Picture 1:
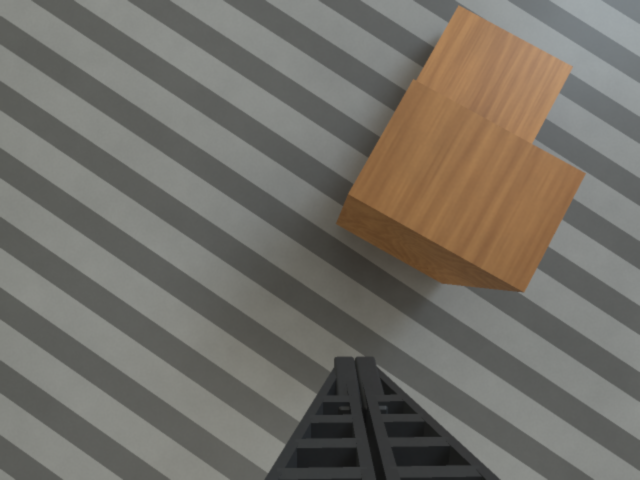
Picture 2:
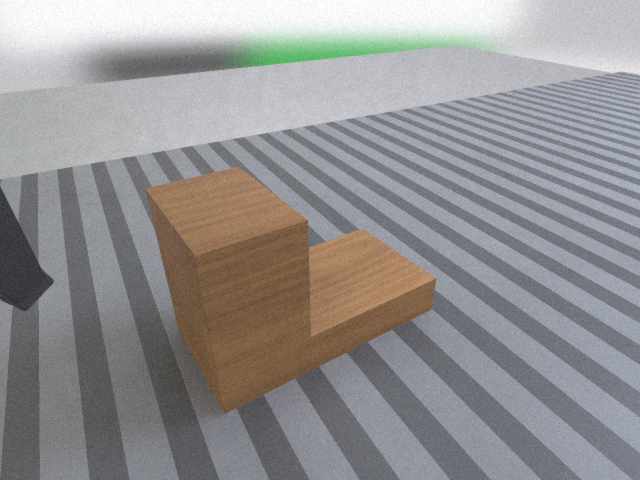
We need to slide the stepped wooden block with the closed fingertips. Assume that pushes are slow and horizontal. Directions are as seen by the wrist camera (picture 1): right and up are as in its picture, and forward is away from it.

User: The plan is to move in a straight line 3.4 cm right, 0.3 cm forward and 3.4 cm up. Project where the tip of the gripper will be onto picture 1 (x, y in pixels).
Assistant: (474, 246)

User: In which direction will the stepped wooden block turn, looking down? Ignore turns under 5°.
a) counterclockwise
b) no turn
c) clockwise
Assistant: a
